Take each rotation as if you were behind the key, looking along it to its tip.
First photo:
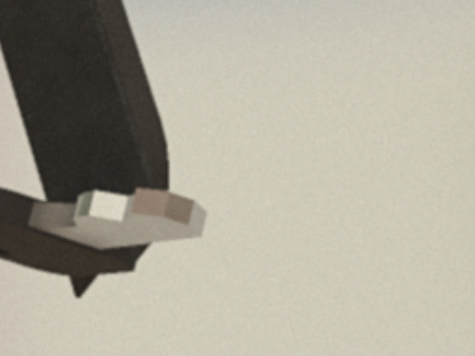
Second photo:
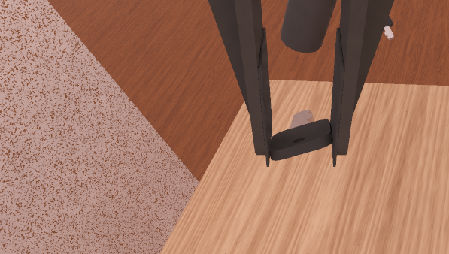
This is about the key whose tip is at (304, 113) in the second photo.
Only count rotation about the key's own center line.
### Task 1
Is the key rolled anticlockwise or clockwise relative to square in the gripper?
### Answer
anticlockwise
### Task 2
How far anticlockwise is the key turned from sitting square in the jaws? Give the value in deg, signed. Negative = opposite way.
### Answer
17.5
